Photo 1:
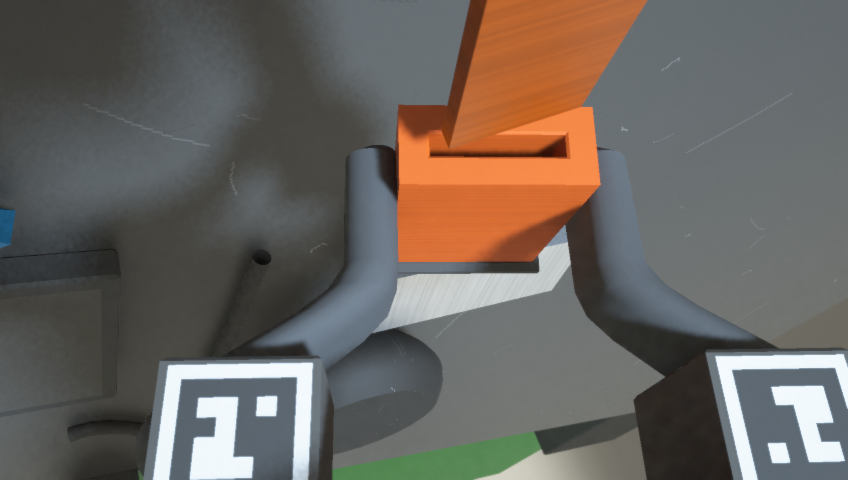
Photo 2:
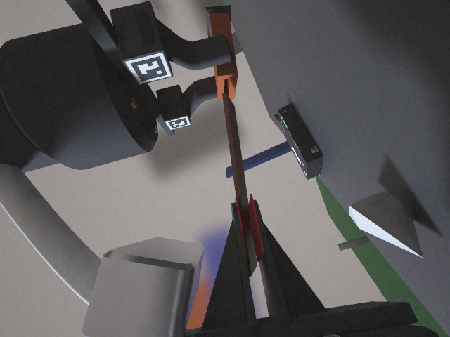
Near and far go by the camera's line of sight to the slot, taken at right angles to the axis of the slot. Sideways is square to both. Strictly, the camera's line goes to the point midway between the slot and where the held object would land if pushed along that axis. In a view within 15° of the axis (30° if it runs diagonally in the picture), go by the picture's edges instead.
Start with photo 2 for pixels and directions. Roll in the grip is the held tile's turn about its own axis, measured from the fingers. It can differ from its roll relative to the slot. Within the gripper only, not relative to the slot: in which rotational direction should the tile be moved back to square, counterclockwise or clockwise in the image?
Clockwise
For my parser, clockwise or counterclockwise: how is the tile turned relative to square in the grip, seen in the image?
counterclockwise
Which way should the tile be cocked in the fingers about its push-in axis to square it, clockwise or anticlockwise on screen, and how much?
clockwise, 19°
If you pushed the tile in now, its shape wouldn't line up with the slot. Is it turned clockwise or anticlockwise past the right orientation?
It's turned anticlockwise past it.
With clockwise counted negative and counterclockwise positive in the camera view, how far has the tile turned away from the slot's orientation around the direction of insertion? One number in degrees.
+19°
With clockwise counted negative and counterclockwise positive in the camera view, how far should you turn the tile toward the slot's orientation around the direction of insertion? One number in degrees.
-19°
